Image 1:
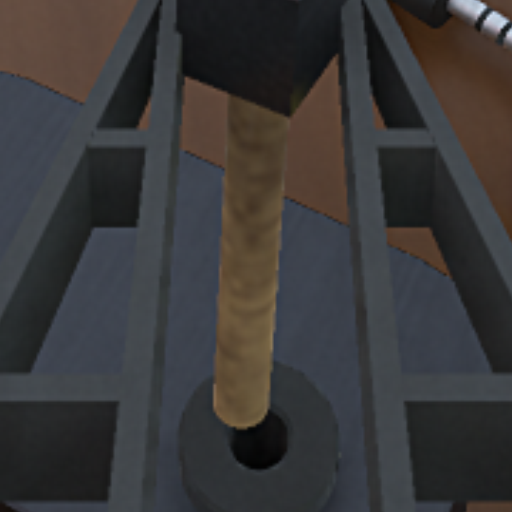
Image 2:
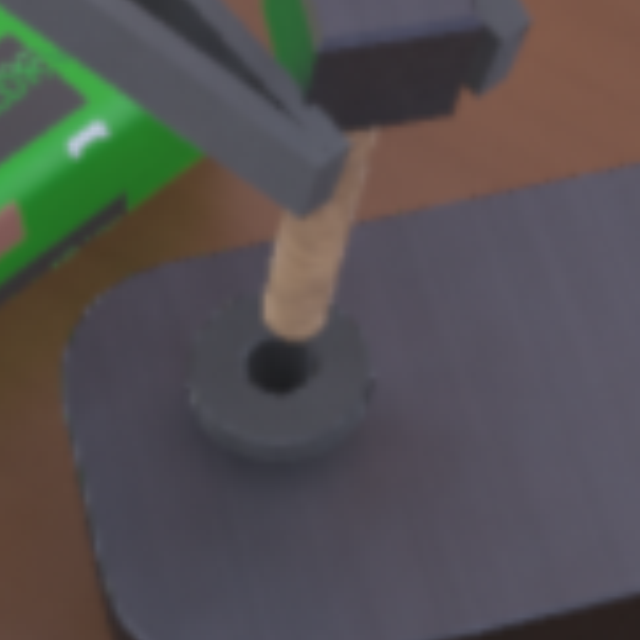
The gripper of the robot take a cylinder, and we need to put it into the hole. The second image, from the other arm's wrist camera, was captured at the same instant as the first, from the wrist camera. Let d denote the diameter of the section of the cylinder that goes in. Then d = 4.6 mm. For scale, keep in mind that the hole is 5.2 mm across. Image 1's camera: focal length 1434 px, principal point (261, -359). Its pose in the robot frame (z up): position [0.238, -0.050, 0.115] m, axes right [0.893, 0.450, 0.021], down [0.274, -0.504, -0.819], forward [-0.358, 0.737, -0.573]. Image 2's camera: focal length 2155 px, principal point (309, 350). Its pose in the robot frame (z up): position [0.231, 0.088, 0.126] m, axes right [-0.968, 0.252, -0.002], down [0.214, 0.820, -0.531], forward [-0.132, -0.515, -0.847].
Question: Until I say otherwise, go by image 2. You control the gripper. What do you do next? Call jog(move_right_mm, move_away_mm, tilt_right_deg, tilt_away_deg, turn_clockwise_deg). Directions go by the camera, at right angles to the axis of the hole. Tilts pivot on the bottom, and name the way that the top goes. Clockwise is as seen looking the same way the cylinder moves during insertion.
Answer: jog(-1.2, -1.1, -6, 9, 0)
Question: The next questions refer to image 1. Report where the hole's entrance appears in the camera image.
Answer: (258, 436)
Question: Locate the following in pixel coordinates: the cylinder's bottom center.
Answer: (240, 402)
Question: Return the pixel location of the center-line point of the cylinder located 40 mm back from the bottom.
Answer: (264, 13)
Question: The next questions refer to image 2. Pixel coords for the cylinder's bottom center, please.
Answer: (294, 309)
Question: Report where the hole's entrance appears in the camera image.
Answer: (279, 362)
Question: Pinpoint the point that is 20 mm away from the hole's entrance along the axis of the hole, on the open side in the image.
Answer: (275, 207)
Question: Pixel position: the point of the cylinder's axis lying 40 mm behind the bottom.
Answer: (365, 24)
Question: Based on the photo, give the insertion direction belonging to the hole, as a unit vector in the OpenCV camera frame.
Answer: [0.00, 0.53, 0.85]
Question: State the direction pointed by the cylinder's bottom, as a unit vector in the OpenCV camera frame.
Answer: [-0.10, 0.39, 0.92]
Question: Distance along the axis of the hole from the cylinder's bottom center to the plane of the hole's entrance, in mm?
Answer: 5.6 mm
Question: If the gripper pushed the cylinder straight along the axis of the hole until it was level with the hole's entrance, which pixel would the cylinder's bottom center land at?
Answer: (295, 350)
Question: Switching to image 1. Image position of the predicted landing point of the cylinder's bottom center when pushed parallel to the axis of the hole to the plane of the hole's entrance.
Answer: (240, 436)
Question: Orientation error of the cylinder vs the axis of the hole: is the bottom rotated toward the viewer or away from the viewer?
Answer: Toward
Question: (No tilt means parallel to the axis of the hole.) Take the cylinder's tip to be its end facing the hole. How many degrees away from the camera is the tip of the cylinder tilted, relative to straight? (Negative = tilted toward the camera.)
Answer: -11°
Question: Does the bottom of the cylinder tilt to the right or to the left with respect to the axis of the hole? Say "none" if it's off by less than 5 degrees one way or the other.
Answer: none
